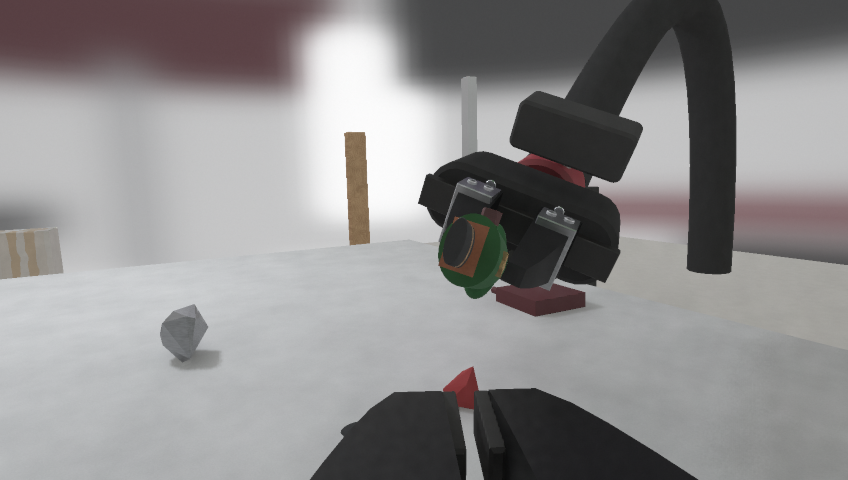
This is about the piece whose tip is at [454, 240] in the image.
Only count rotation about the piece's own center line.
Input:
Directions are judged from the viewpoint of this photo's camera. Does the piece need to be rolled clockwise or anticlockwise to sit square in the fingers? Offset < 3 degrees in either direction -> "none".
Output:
Clockwise
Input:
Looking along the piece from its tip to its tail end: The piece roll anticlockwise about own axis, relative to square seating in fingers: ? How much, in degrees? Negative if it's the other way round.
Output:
5
